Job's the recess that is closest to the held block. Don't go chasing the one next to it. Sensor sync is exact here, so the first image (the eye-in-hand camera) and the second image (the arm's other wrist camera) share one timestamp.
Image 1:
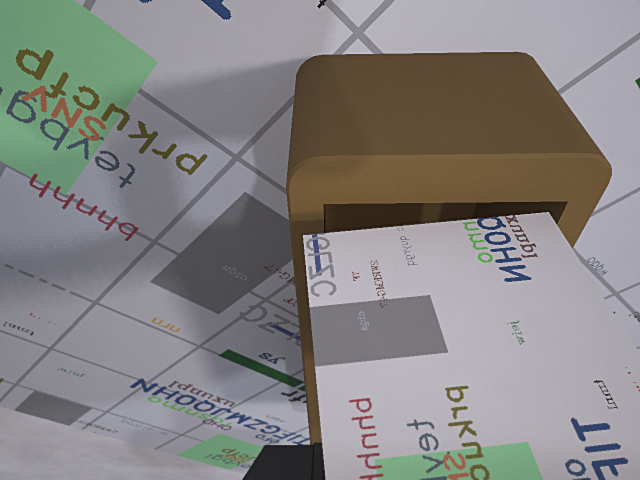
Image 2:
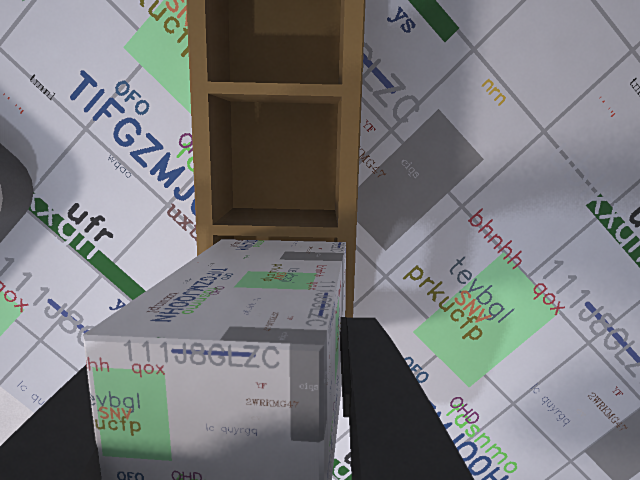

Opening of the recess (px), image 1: [427, 279]
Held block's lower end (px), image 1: [412, 294]
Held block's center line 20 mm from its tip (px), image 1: [441, 392]
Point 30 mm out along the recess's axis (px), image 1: [457, 431]
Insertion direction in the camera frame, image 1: [0.00, -0.72, 0.69]
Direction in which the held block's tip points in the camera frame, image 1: [-0.10, -0.72, 0.69]
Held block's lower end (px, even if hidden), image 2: [284, 299]
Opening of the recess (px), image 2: [275, 295]
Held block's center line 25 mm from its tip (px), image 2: [268, 330]
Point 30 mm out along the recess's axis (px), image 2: [264, 333]
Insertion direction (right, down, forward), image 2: [0.00, -0.23, 0.97]
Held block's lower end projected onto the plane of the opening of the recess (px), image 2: [285, 295]
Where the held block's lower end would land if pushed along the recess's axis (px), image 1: [410, 279]

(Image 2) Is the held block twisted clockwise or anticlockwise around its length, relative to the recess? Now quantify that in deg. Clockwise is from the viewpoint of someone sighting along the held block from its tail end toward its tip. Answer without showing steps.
1 degree anticlockwise

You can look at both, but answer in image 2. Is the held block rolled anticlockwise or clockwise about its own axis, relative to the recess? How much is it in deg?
1 degree anticlockwise

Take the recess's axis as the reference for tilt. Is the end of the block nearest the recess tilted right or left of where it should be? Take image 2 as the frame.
right

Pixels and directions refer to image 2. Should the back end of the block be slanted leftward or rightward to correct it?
It should be slanted rightward.
